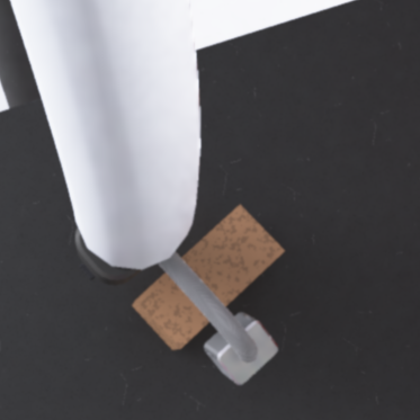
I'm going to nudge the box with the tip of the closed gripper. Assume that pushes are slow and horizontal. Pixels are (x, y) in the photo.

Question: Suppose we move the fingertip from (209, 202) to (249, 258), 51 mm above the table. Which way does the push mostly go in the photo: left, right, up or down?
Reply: down

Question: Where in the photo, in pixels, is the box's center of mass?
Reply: (205, 279)

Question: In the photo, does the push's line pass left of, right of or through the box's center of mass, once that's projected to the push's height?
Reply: Right of it

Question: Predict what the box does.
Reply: It slides, and turns clockwise by about 30° (seen from above).
